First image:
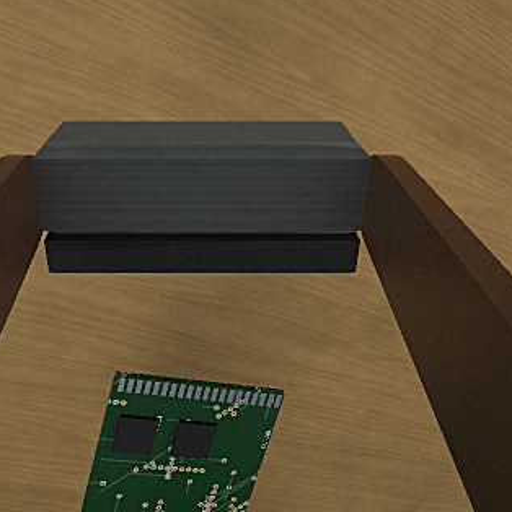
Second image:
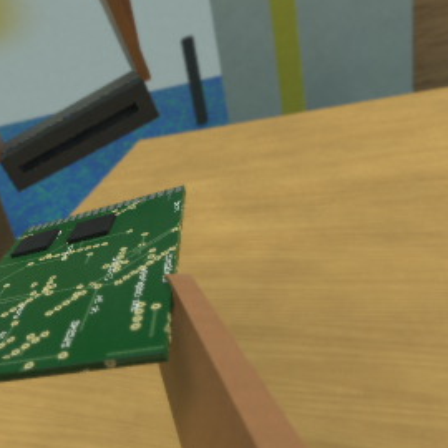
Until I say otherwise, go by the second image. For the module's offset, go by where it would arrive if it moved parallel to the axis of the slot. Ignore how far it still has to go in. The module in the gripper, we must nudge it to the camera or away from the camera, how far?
To the camera, 7.1 mm.

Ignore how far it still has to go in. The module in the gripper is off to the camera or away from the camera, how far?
Away from the camera, 7.1 mm.

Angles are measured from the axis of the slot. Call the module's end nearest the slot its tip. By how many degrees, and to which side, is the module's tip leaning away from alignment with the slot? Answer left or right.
16.1 degrees, right

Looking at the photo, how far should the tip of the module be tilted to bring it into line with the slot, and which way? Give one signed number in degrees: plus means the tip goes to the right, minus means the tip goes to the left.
-16.1°

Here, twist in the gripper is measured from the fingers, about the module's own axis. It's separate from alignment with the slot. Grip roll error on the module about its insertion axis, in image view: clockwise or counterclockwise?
counterclockwise

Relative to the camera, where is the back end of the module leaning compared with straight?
Toward the camera

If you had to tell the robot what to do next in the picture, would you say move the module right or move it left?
I'd say move it left.

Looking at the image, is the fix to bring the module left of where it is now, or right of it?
The fix is to bring it left.

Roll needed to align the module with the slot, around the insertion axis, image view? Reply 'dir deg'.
ccw 6.7

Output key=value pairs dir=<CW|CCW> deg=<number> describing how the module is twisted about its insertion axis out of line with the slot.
dir=CW deg=6.7

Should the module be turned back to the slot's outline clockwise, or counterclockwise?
counterclockwise
